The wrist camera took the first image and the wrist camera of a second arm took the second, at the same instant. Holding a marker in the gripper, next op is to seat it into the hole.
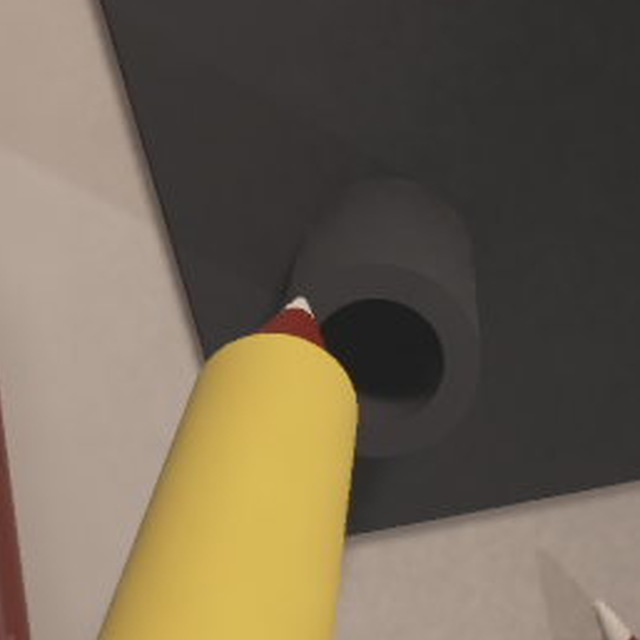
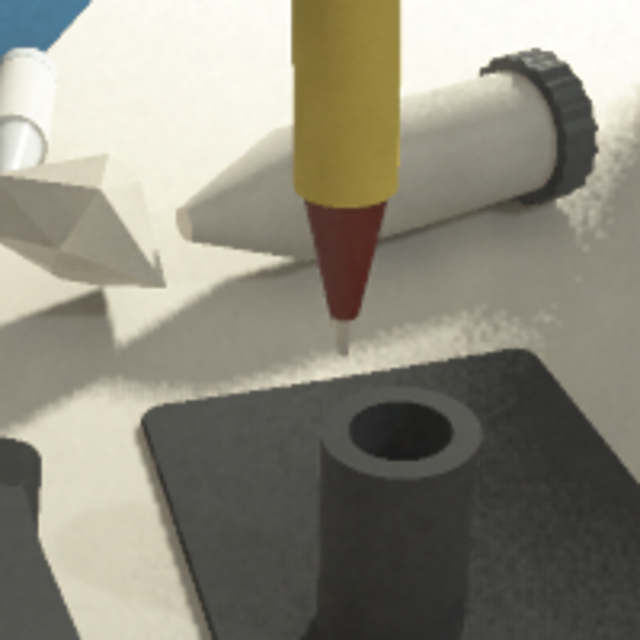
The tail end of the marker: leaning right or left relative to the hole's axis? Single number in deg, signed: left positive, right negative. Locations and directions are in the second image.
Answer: 0
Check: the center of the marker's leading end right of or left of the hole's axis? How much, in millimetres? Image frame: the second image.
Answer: left, 8.2 mm
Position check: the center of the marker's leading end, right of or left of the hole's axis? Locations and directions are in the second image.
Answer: left
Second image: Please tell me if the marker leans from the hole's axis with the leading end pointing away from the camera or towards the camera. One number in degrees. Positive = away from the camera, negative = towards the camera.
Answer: 0
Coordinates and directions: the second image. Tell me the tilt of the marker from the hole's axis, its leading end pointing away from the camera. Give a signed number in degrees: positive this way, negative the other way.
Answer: 0
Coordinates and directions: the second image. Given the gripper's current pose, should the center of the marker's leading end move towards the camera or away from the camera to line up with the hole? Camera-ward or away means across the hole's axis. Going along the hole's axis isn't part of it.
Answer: towards
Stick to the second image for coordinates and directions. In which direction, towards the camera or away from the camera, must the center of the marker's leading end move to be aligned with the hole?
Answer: towards
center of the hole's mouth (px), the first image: (376, 362)
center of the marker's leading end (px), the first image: (300, 304)
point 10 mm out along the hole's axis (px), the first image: (372, 400)
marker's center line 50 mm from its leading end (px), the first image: (238, 556)
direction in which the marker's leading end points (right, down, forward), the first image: [-0.03, -0.38, 0.93]
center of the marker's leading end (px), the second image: (343, 354)
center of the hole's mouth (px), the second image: (400, 430)
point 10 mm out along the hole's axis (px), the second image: (403, 368)
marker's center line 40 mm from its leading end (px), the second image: (346, 83)
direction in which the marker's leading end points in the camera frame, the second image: [0.05, 0.92, 0.40]
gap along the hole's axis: 7.1 mm
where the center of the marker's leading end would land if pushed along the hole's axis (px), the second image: (342, 396)
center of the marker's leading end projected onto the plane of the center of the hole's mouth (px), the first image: (306, 281)
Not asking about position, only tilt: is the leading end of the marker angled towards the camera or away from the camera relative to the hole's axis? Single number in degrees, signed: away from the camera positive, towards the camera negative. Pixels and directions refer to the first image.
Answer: 0
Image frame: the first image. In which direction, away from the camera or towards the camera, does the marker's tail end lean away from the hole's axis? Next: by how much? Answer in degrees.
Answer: 0°
